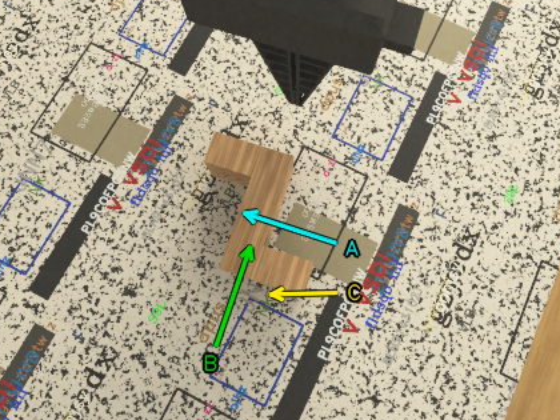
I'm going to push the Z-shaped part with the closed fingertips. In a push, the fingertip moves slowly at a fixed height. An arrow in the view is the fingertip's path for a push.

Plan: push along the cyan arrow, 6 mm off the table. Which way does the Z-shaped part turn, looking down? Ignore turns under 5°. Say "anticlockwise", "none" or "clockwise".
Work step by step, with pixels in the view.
The push goes from (335, 242) to (245, 213).
In the view, it goes mostly left.
The center of mass is at (259, 215).
The push's line passes through the center of mass.
Pushing left, through the center of mass, slides it with almost no turn.
Answer: none
